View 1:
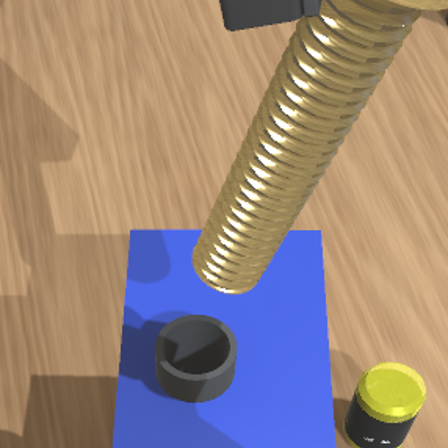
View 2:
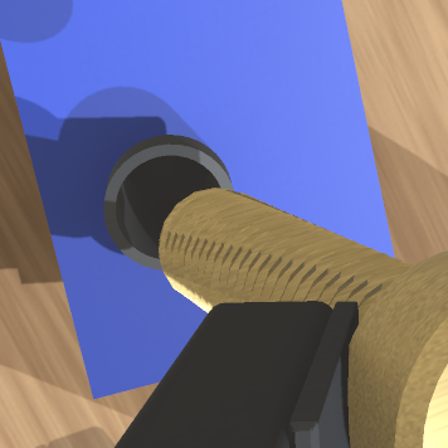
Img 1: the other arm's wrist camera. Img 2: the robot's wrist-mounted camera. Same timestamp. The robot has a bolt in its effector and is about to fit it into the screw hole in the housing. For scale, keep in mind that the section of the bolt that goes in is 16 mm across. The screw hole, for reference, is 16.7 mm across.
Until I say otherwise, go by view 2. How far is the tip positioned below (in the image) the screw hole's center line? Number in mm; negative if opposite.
-1

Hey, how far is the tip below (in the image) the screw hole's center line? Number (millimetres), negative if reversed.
-1

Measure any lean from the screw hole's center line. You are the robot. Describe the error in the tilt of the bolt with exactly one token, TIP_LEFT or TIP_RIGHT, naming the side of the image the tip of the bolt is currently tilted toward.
TIP_LEFT

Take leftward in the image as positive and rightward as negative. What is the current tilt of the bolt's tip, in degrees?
17°

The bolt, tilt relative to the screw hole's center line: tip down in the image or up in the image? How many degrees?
1 deg down

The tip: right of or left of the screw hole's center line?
right

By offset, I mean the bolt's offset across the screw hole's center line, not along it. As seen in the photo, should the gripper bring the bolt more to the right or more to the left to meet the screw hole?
It should bring it more to the left.

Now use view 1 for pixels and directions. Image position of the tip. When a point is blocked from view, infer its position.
(225, 266)

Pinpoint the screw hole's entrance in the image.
(196, 346)

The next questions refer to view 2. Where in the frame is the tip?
(213, 243)

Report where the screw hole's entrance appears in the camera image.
(170, 207)

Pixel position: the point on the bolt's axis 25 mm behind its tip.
(283, 282)

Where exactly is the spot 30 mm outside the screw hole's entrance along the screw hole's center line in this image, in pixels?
(172, 254)

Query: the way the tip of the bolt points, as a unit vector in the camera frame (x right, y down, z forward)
[-0.50, -0.10, 0.86]

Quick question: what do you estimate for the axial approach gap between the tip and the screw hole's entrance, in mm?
28

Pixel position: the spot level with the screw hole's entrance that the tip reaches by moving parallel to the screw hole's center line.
(205, 201)

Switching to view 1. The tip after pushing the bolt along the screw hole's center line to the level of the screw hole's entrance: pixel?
(218, 348)

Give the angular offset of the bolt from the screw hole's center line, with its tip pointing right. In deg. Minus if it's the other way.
-17

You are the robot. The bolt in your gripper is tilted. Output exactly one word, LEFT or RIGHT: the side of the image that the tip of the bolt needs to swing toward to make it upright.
RIGHT
